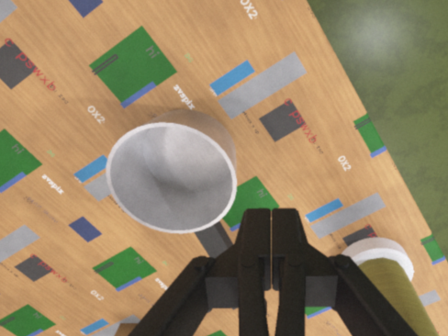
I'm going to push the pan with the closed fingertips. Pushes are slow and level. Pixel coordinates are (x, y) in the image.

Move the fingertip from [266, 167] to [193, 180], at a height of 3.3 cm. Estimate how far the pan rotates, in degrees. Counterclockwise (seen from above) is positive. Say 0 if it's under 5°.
0
